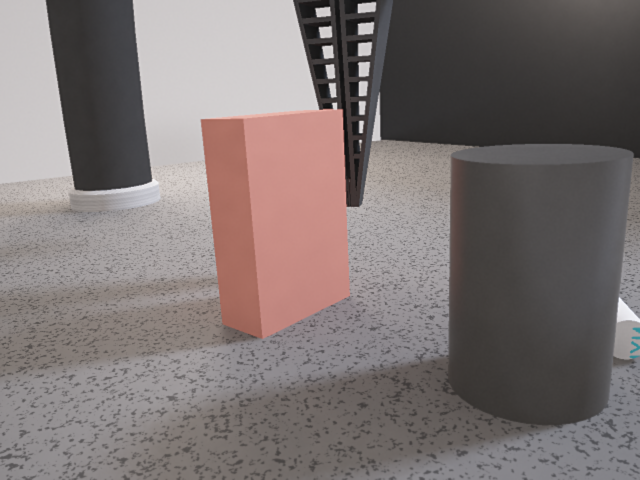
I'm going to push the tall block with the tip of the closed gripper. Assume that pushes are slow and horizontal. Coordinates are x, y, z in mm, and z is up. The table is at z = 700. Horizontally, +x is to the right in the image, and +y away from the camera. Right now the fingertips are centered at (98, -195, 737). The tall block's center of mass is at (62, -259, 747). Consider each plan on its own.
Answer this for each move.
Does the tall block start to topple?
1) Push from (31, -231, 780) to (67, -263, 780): Yes
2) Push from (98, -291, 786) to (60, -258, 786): Yes
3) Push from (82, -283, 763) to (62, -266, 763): Yes
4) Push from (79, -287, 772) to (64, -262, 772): Yes
